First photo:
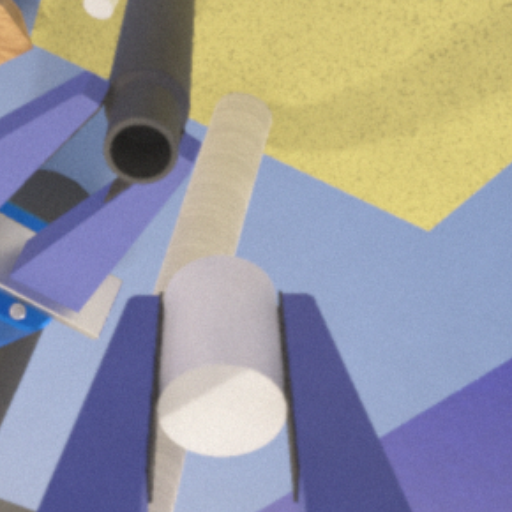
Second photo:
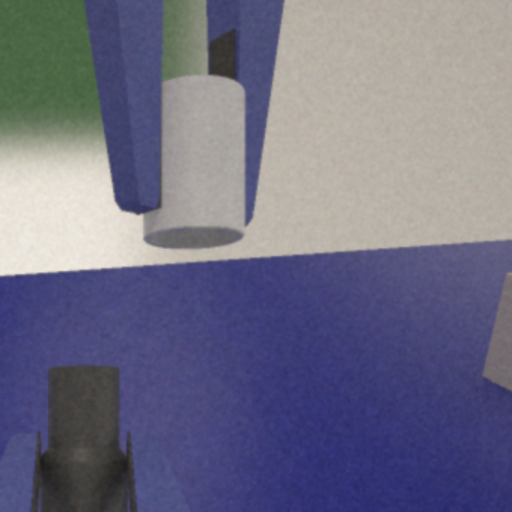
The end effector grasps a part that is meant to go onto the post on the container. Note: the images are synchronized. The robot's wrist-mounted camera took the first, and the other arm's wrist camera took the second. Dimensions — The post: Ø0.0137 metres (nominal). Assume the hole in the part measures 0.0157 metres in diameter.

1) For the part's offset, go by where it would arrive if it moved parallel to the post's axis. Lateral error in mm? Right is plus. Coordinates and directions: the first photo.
15.4 mm
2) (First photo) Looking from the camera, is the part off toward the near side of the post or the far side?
Far side
